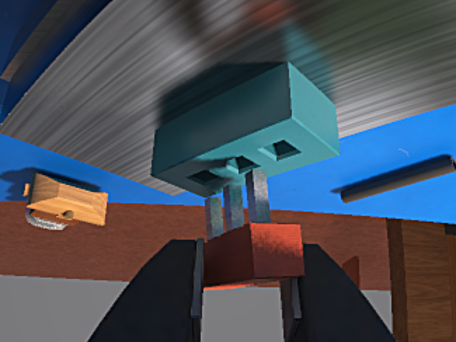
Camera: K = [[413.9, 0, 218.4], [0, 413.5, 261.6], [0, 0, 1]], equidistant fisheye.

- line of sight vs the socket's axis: 63.3°
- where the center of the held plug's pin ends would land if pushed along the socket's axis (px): (232, 178)

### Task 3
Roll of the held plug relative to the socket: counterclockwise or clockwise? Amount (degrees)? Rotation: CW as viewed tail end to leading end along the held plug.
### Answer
counterclockwise, 21.4°

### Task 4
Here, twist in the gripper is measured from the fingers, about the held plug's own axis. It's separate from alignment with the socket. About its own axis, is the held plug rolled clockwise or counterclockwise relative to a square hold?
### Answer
clockwise
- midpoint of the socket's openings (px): (239, 165)

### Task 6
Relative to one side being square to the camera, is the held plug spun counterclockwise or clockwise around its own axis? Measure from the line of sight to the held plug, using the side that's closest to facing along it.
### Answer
clockwise
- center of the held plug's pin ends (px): (231, 186)

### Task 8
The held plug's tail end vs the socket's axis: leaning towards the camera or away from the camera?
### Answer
away

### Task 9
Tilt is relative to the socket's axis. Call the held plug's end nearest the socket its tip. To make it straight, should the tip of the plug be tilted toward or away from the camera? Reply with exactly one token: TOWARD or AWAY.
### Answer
AWAY

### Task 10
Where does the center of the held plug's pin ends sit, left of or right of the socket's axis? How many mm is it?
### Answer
left, 1.9 mm
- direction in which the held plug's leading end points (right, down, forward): [-0.07, -0.99, 0.11]
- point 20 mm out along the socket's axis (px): (238, 243)
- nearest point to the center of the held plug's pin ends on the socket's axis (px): (239, 173)

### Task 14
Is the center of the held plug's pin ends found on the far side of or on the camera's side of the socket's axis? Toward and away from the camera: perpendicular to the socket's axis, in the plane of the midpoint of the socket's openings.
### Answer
far side
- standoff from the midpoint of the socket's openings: 2.3 mm
